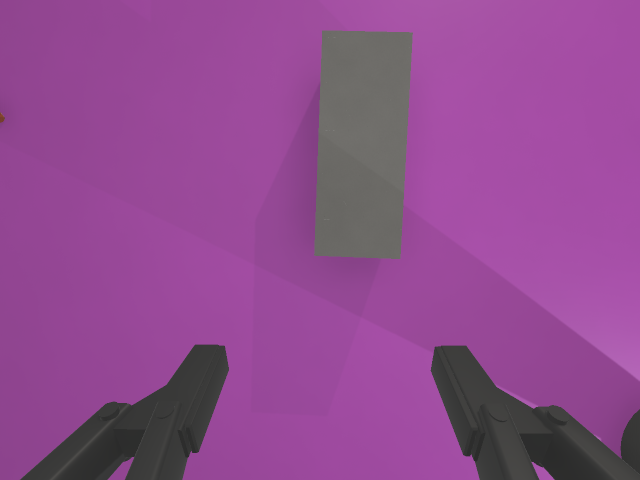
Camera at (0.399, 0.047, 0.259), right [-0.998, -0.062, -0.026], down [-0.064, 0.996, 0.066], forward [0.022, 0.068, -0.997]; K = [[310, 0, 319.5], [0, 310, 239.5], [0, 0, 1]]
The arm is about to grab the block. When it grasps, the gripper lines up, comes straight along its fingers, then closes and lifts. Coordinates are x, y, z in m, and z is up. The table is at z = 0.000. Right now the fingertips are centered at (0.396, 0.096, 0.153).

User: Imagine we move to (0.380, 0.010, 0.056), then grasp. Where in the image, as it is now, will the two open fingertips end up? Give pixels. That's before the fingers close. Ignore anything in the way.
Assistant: (305, 164) and (417, 163)

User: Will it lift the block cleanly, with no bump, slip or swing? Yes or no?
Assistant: Yes
